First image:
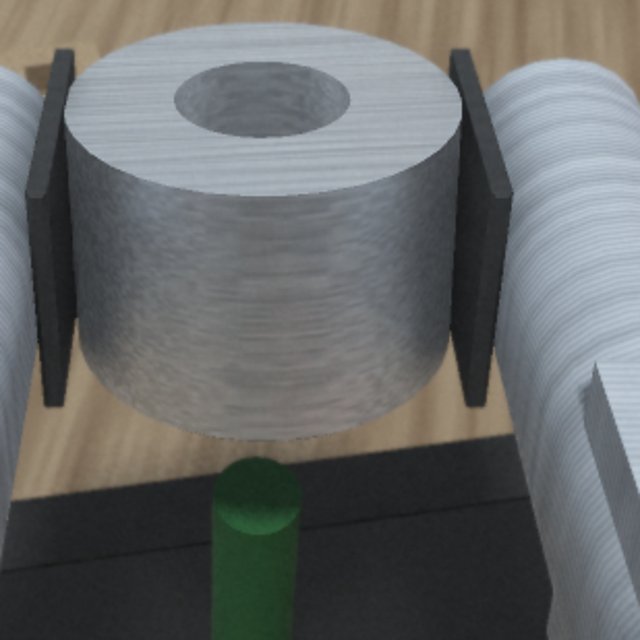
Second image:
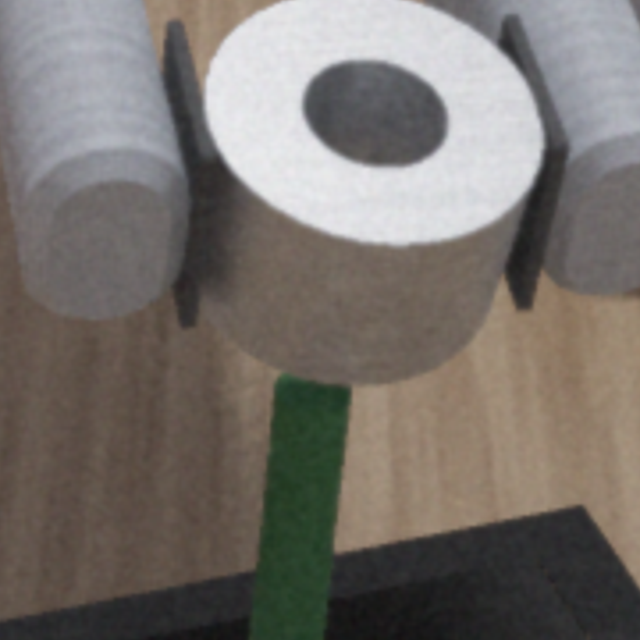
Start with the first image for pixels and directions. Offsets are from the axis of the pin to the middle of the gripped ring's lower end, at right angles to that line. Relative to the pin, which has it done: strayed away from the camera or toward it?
away
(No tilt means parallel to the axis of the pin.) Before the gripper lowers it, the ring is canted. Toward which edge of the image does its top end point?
Left
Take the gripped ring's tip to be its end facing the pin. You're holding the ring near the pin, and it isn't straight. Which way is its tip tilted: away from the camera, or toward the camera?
toward
